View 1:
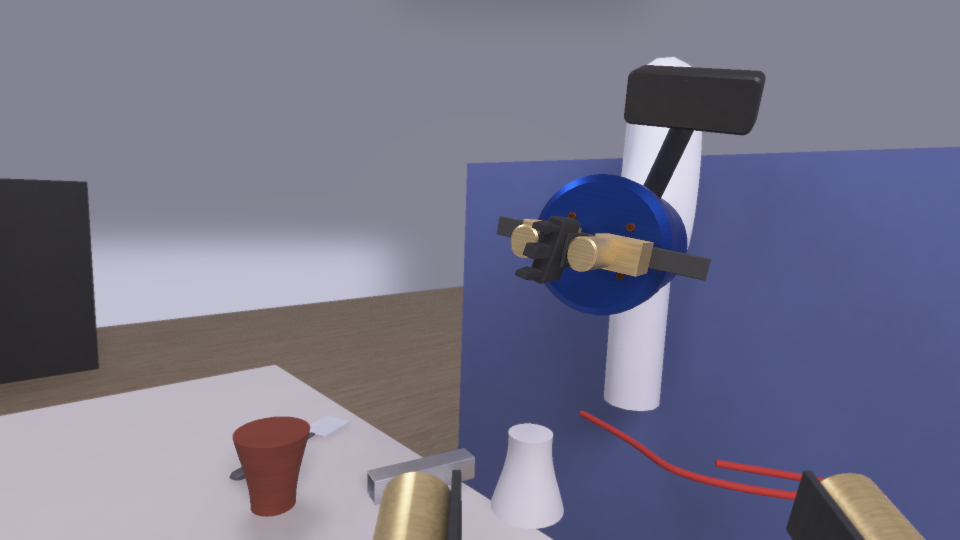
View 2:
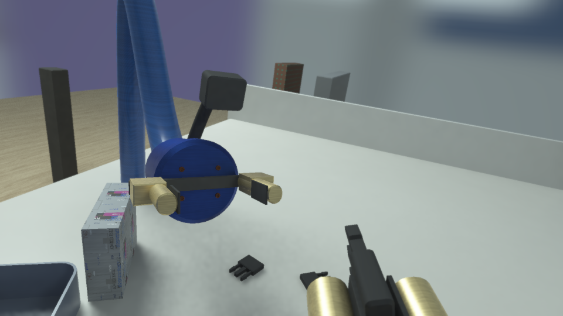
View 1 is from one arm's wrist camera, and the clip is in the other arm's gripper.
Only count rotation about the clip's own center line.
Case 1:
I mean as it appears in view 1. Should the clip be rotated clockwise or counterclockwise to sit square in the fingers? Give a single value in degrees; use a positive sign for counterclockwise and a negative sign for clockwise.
10

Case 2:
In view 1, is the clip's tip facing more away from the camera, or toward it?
Toward

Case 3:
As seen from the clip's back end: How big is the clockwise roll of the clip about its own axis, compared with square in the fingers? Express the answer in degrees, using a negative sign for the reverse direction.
-10
